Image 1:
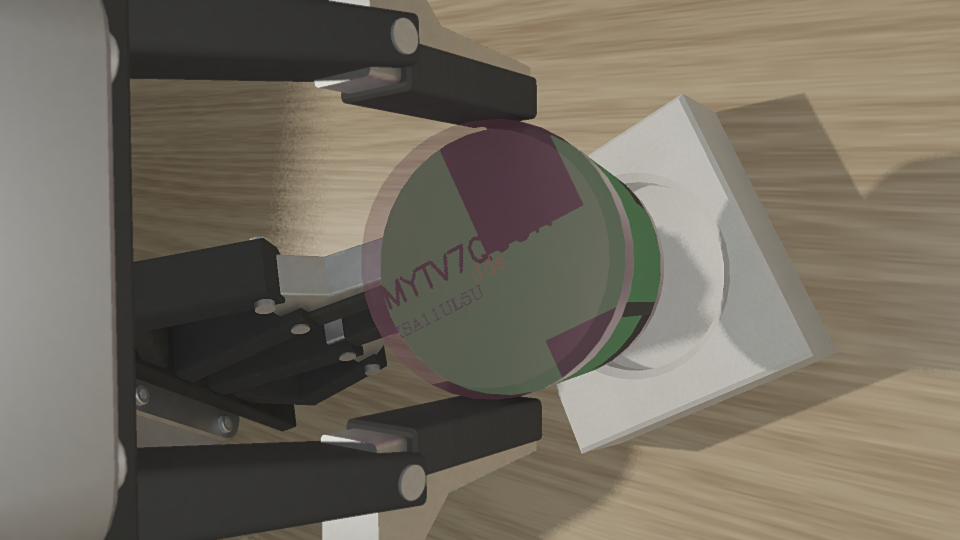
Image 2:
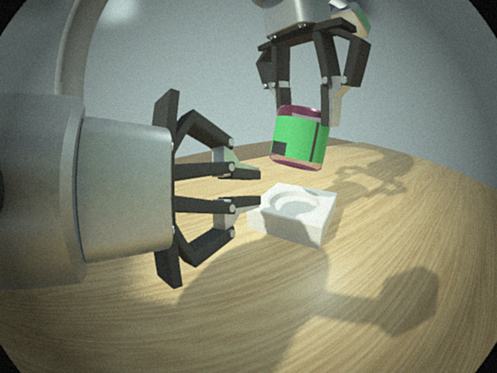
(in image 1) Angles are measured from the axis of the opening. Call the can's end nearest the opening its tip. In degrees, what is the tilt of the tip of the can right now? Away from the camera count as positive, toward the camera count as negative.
+16°
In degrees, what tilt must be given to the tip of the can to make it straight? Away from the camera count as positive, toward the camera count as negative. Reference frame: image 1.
-16°
